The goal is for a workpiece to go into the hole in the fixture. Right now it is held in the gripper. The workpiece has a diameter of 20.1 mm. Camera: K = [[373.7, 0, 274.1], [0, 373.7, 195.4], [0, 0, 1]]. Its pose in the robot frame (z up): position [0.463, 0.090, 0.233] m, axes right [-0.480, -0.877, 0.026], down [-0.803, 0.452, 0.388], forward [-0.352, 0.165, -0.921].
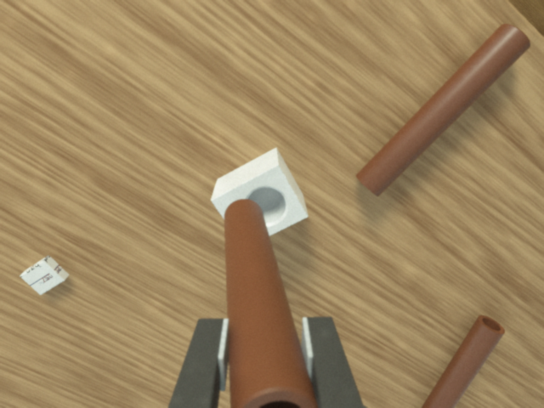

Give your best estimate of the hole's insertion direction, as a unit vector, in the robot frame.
[0.00, 0.00, -1.00]

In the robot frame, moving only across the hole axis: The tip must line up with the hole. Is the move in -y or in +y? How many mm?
-y, 7 mm

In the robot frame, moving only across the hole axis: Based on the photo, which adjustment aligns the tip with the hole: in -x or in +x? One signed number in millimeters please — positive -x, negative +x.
11

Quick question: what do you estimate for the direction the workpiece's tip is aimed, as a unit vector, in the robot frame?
[0.01, 0.12, -0.99]

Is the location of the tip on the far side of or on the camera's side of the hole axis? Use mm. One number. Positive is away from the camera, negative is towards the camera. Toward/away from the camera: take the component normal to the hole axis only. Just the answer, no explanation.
-5

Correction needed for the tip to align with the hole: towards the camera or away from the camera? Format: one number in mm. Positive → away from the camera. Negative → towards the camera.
5

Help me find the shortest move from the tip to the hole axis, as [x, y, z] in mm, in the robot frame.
[-10.9, -7.3, 0.0]

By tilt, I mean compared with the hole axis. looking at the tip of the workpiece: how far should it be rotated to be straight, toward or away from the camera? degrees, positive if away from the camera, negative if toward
-3°

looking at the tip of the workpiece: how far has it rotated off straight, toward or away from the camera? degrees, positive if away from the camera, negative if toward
+3°

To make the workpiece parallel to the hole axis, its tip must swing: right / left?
right

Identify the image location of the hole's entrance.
(266, 206)

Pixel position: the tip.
(243, 217)

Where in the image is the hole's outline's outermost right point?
(285, 207)

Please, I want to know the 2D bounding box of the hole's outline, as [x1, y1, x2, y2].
[246, 188, 285, 224]

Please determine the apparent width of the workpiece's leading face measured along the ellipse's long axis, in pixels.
39 px

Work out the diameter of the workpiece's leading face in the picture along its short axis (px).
36 px

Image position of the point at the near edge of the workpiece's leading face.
(244, 198)

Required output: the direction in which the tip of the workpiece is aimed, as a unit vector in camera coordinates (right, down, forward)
[-0.14, -0.34, 0.93]

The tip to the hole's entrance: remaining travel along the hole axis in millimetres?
26 mm

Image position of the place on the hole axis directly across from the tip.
(266, 227)

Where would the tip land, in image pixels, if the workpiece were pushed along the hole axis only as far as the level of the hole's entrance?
(245, 197)
